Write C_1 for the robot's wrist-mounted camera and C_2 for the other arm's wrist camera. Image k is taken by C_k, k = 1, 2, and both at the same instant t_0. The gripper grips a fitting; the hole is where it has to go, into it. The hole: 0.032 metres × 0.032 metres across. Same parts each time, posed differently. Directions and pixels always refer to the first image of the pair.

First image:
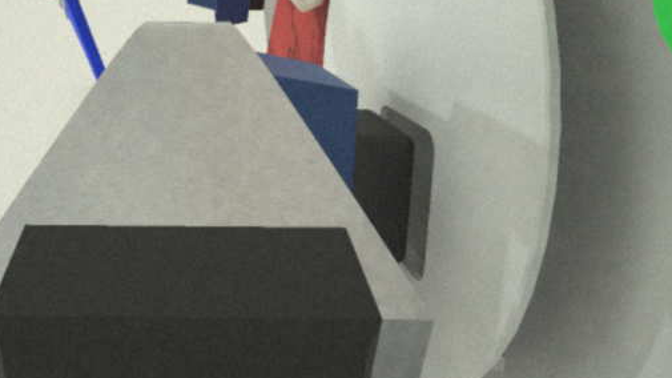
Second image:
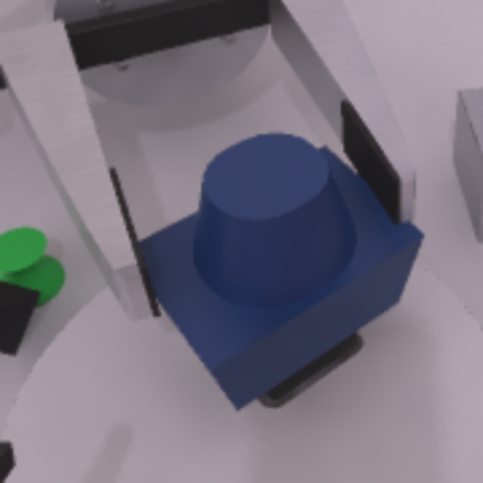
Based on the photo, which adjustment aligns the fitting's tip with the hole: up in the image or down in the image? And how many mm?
1.0 mm down
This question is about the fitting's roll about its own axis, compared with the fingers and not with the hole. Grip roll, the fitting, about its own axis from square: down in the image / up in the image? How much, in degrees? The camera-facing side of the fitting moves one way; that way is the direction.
13° up
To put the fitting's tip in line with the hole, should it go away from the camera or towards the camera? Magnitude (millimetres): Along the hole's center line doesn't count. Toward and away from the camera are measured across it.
1.5 mm towards
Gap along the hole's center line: 2.1 mm

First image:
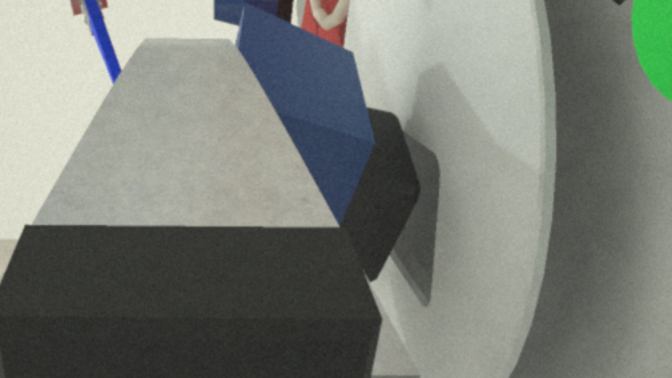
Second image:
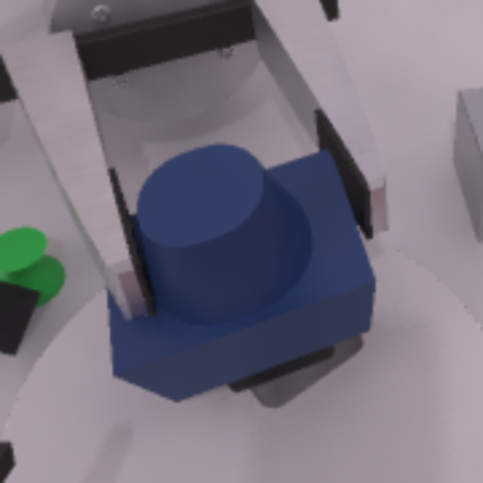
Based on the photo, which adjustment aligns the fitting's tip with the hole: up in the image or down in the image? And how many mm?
2.6 mm down
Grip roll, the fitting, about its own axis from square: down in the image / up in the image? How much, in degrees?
7° down
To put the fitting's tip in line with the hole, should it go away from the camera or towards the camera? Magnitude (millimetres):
1.7 mm away
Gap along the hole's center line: 5.3 mm
